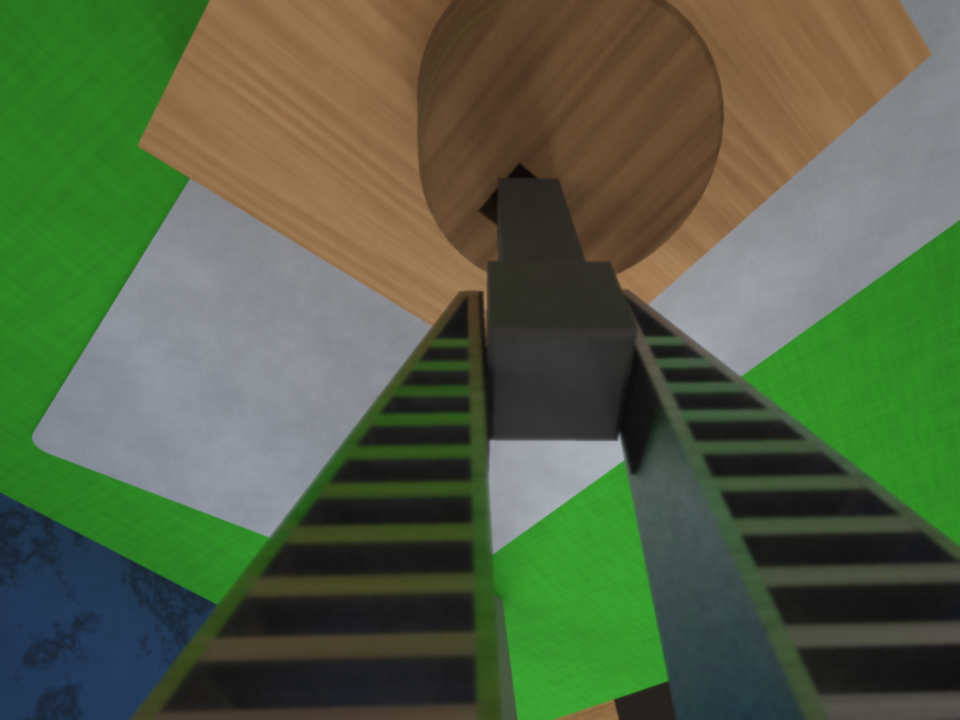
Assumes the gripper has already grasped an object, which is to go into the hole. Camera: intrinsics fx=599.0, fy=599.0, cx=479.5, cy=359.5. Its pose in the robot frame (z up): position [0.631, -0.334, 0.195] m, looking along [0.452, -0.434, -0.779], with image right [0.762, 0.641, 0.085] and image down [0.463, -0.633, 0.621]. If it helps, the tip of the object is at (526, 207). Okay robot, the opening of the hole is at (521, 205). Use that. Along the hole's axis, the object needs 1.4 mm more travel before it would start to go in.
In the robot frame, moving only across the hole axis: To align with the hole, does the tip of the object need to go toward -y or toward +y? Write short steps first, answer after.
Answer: Move to the right ≈ -1.2 mm, along [0.50, 0.87, 0.00]
Move away from the viewer ≈ -0.3 mm, along [0.87, -0.50, 0.00]
y: -1.2 × 0.87 + -0.3 × -0.5 = -0.9 mm
Answer: -y

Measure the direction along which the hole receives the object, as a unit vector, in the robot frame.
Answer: [0.00, 0.00, -1.00]

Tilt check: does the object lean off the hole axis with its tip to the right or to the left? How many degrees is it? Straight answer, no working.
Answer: 3° right

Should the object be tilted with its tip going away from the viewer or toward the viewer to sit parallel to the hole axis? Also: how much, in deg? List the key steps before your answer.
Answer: If it were straight, the object would be seen about 26° from end-on
It's seen about 21° from end-on
Its back end leans 26 - 21 = 5° toward the viewer, so its tip points away from the viewer
Answer: 5° toward

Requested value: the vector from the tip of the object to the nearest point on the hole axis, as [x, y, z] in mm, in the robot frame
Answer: [-0.9, -0.8, 0.0]

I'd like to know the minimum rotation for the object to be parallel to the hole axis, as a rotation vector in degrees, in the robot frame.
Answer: [0, 7, 0]

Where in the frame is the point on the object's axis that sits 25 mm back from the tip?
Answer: (533, 247)

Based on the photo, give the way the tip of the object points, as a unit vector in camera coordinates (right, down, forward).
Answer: [0.01, -0.57, 0.82]

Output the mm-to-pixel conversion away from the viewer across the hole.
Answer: 3.6

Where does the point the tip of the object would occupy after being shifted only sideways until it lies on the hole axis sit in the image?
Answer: (522, 207)

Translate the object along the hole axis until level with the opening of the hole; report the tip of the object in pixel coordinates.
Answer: (526, 205)
